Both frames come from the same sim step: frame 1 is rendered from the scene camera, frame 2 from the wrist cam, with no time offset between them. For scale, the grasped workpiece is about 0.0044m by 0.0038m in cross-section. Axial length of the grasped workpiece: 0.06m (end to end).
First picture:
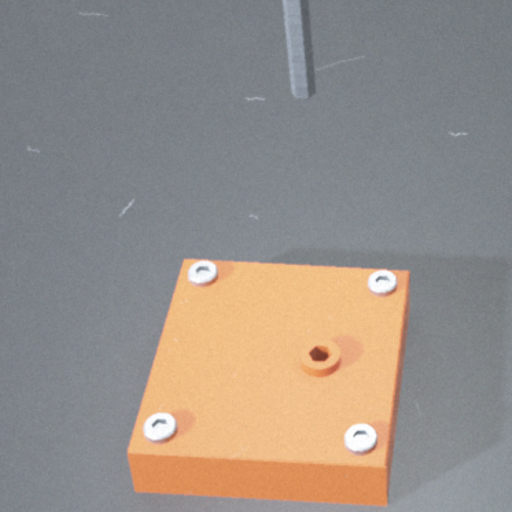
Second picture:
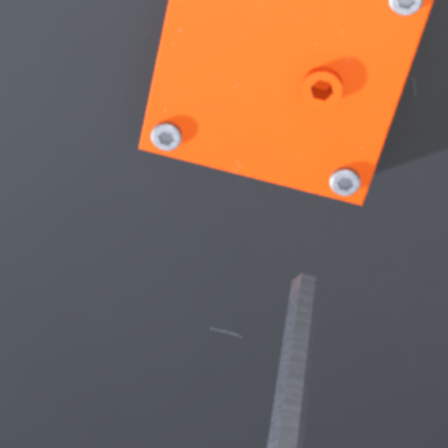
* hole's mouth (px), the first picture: [320, 353]
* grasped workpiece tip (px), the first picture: [304, 93]
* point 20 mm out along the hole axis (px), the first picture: [315, 286]
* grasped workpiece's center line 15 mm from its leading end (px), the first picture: [297, 22]
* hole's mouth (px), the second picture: [321, 90]
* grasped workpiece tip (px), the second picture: [305, 283]
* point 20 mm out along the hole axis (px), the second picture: [318, 135]
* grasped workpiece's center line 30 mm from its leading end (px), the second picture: [289, 412]
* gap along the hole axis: 69 mm
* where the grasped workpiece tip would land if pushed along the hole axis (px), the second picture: [322, 90]
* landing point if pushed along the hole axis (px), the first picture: [320, 353]
